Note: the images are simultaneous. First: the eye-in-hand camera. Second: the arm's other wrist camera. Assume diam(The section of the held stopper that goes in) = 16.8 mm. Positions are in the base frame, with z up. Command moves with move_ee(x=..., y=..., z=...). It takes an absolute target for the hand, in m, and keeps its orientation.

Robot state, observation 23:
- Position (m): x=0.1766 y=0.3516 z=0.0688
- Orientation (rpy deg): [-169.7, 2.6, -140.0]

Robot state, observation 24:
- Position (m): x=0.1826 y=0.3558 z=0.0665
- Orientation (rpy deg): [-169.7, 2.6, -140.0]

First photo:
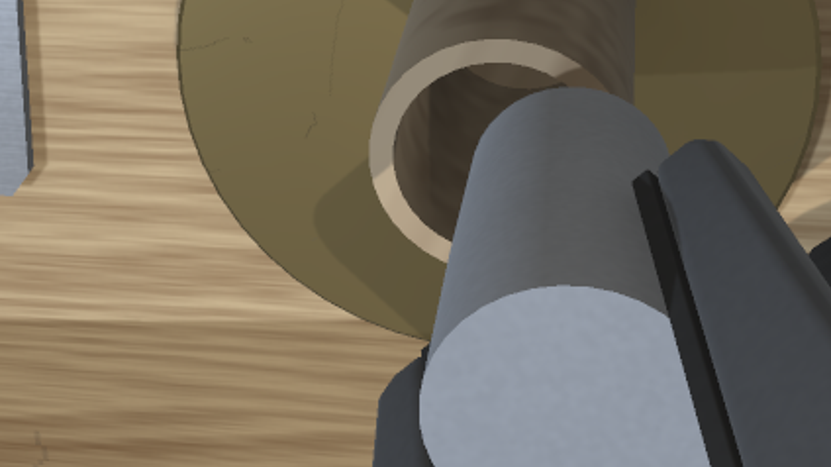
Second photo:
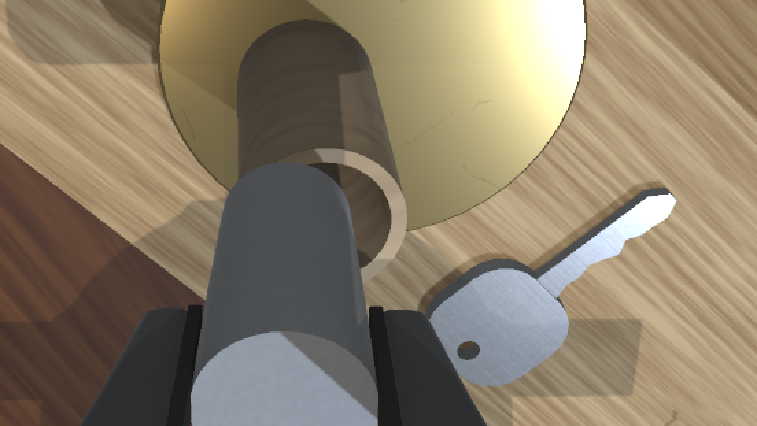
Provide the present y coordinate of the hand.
0.3558 m
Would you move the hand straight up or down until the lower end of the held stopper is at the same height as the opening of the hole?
move_ee(x=0.1826, y=0.3558, z=0.0622)
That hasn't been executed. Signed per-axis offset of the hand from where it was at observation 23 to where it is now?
x=0.0060 y=0.0042 z=-0.0023
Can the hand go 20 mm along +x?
move_ee(x=0.2026, y=0.3558, z=0.0665)
